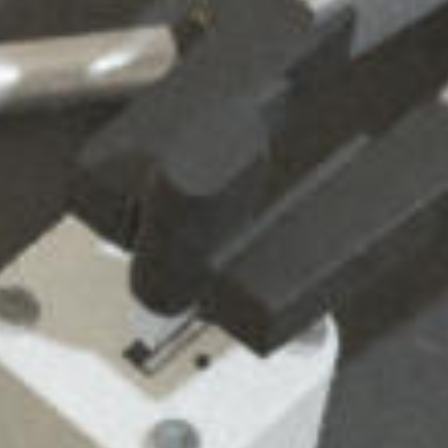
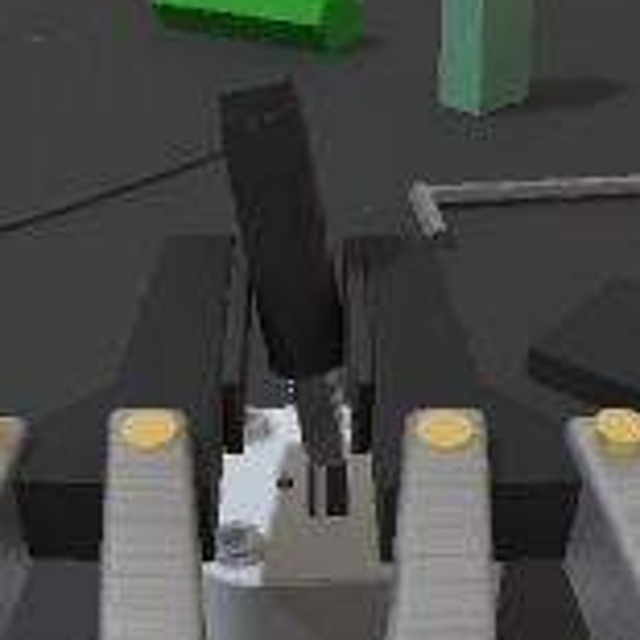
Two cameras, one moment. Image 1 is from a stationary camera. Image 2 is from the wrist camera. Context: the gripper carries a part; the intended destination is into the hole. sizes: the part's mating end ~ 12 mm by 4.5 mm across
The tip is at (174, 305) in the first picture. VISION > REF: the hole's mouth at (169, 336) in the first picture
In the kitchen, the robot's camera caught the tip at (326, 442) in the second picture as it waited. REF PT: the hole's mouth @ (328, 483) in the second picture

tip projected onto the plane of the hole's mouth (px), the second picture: (328, 483)
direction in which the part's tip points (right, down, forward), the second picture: [0.18, 0.92, 0.36]
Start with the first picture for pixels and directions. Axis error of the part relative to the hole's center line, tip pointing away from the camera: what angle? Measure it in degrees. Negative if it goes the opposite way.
12.0
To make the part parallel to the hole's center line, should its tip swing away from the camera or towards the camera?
towards
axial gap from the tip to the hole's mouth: 6.3 mm
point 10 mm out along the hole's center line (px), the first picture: (177, 287)
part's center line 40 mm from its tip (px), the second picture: (262, 113)
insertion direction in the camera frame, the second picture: [0.04, 0.86, 0.51]
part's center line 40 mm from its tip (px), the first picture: (210, 162)
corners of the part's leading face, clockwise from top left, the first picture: (125, 326), (195, 259), (223, 285), (153, 351)
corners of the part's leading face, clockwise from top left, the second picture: (308, 421), (344, 416), (346, 464), (307, 470)
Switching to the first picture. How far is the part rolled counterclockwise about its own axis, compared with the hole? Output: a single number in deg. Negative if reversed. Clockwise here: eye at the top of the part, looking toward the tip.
0.0
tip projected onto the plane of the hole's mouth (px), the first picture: (169, 336)
